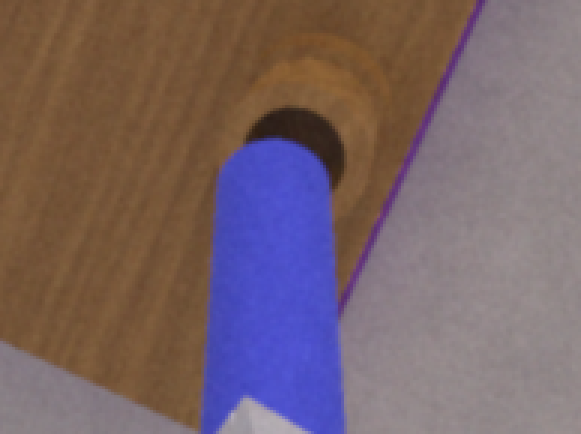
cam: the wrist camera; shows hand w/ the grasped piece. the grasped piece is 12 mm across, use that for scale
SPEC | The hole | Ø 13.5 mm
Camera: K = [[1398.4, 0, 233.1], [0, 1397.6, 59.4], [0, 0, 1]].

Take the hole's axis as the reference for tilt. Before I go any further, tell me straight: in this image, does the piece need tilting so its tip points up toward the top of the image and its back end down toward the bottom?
No
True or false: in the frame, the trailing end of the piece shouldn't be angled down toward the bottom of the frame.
True
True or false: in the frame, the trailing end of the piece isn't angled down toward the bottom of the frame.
False
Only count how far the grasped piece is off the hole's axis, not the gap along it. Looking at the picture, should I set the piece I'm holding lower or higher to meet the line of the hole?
lower
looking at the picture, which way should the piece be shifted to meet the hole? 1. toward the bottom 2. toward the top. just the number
1
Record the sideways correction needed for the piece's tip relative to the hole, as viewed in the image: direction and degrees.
Right, 6.4°
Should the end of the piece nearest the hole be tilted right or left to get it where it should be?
right
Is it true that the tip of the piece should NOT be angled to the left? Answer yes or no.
yes
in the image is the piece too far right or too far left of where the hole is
too far right
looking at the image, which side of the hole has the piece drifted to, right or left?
right
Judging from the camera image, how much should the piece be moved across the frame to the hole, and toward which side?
1.0 mm toward the left
